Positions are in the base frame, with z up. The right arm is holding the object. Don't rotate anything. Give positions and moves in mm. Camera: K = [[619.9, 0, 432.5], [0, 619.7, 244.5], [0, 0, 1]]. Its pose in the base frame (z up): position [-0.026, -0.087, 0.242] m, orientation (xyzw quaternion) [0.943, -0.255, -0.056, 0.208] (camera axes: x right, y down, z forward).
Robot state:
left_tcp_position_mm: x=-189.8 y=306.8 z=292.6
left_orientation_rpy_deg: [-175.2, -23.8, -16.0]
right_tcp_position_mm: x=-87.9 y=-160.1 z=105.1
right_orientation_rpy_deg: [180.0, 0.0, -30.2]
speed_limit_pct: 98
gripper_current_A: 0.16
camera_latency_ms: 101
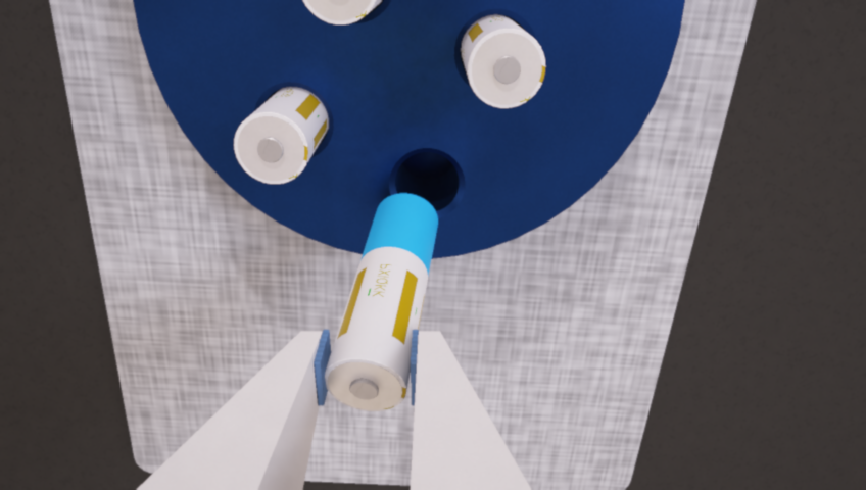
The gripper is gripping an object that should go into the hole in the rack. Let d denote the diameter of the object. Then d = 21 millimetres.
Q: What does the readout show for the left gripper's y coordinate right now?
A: 306.8
